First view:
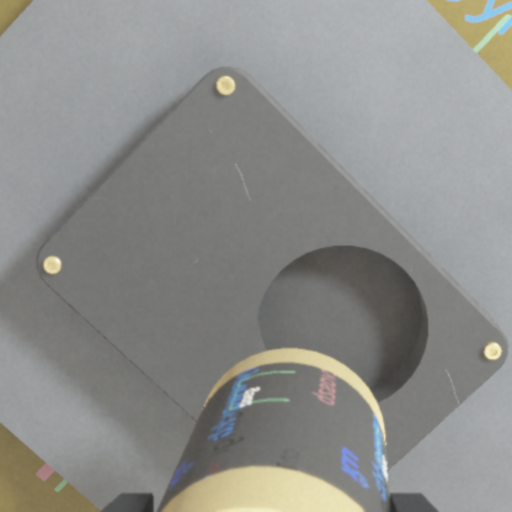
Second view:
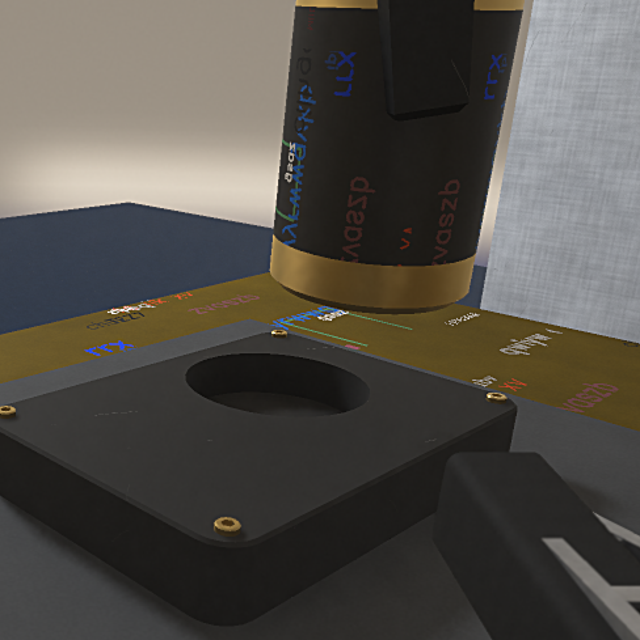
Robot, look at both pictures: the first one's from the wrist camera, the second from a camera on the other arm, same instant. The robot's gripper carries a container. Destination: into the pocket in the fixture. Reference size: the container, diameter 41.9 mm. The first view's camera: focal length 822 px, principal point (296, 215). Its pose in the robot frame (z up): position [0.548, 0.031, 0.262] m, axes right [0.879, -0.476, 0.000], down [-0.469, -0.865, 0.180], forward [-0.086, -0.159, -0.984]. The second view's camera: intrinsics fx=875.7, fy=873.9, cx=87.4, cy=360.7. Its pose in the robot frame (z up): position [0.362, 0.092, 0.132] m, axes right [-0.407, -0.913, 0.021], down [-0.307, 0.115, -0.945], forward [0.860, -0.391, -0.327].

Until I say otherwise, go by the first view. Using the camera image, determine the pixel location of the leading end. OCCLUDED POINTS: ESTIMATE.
(292, 433)
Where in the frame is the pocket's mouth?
(342, 329)
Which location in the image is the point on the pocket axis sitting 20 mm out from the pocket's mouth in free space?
(347, 356)
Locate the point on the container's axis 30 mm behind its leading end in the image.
(280, 501)
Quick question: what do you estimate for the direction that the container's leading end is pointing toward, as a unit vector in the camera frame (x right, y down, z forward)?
[0.07, -0.18, 0.98]
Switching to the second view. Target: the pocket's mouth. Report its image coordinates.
(276, 382)
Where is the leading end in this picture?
(365, 285)
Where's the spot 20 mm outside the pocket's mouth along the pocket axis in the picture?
(283, 303)
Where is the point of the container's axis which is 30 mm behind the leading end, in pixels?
(385, 147)
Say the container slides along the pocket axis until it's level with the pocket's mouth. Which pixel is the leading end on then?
(350, 404)
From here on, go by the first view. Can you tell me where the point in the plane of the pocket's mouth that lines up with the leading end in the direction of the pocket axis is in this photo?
(292, 385)
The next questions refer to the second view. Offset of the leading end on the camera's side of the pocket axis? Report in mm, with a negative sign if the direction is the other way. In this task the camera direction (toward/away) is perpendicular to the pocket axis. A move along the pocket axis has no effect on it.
10
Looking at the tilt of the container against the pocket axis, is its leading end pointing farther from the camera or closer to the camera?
Farther
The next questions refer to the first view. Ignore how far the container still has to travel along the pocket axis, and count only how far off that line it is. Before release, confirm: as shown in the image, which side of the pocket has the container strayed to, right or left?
Left
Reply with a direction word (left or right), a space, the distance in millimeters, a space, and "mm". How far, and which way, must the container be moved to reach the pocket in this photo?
right 14 mm
